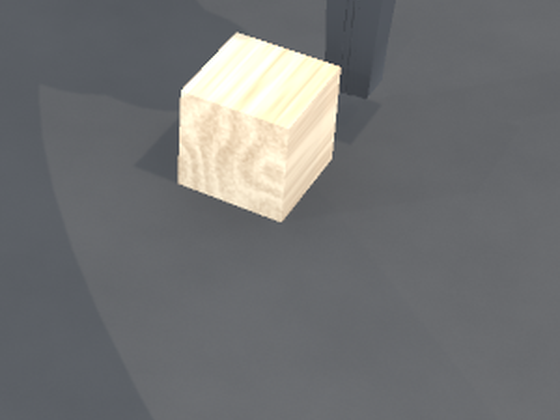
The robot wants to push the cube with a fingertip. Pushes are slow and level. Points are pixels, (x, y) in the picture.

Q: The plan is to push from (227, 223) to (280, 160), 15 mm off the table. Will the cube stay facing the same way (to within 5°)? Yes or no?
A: No
